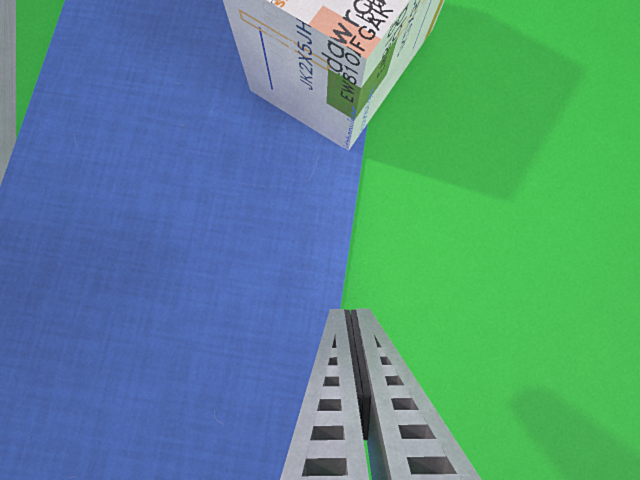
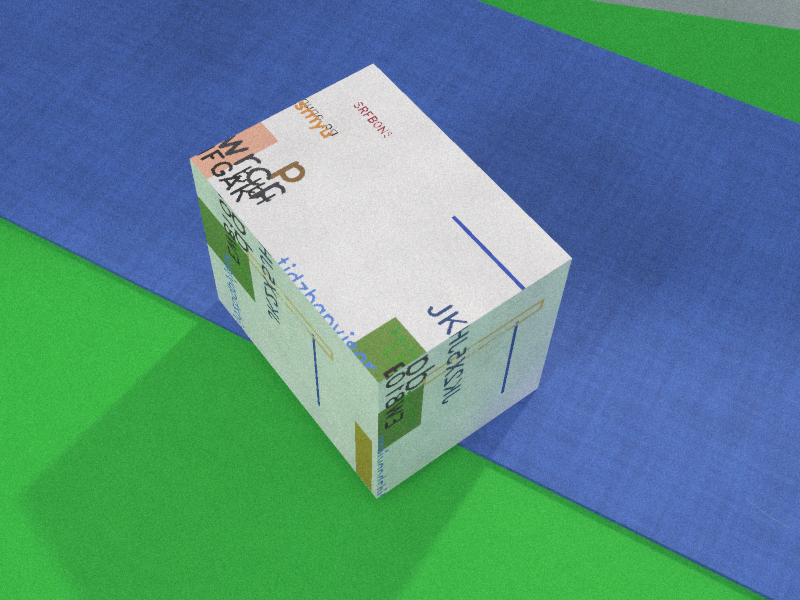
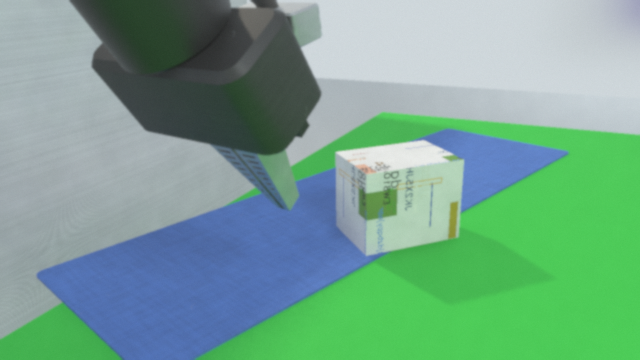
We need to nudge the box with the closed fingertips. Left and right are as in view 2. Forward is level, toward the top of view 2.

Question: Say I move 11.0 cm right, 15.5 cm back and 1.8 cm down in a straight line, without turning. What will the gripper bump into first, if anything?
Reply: Nothing
